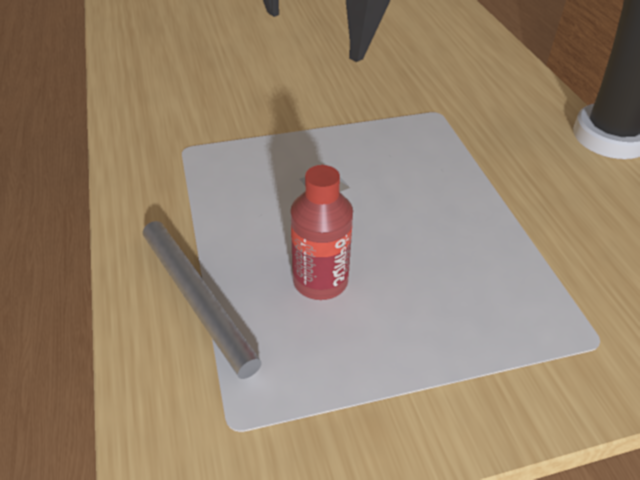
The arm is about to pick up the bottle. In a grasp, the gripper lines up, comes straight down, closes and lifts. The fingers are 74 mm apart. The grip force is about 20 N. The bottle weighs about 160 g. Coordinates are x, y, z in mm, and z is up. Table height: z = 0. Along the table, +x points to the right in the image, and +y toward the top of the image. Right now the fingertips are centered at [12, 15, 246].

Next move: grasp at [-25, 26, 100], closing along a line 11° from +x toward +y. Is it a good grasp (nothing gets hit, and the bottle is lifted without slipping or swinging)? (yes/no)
no
